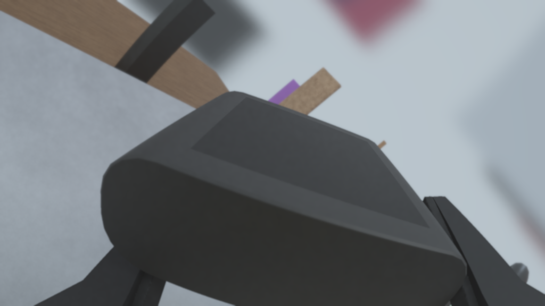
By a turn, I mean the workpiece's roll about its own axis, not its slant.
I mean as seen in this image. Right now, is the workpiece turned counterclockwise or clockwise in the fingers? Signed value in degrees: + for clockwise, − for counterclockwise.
20.3
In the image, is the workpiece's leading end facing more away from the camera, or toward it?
Away
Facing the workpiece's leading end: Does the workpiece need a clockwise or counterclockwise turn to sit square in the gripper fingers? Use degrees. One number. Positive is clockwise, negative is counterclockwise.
20.3
